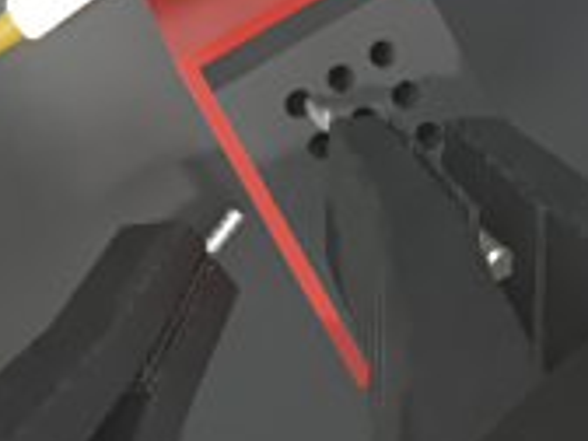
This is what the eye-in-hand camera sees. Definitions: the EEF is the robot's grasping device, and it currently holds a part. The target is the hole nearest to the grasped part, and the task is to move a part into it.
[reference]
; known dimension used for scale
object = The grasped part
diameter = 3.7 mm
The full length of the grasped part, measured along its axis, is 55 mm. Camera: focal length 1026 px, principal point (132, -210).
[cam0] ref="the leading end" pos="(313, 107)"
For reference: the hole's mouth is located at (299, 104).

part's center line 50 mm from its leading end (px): (478, 244)
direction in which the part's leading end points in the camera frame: [-0.24, -0.04, 0.97]
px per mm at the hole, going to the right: 5.7
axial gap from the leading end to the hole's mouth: 1.5 mm
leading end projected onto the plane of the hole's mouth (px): (311, 104)
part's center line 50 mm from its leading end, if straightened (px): (425, 245)
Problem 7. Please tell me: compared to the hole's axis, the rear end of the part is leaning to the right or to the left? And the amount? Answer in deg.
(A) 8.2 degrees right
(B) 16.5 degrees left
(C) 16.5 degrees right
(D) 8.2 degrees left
A
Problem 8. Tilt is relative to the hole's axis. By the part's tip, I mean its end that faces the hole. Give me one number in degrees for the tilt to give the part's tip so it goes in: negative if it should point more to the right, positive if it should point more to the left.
-8.2°
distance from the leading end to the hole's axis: 2.1 mm
